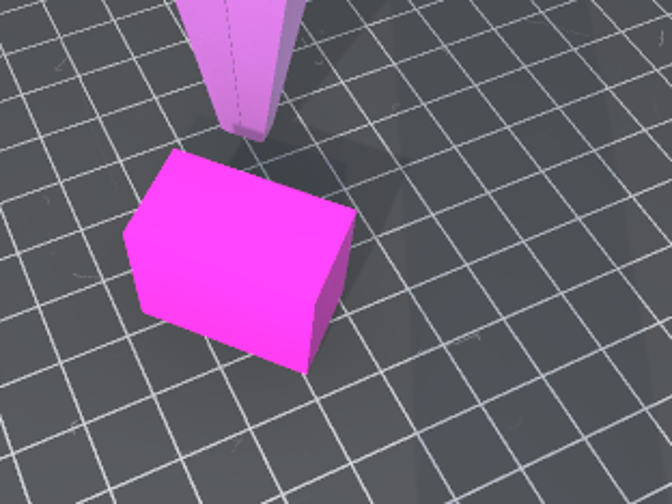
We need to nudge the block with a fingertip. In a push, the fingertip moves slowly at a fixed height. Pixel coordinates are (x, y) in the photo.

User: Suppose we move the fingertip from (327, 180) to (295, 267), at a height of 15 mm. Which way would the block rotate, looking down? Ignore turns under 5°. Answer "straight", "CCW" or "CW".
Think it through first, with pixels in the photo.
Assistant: In the photo, it goes mostly down.
The center of mass is at (242, 264). Projected to the push's height, it's at (242, 273).
The push's line passes right of the center of mass.
Pushing down, right of the center of mass, turns it clockwise.
Answer: CW
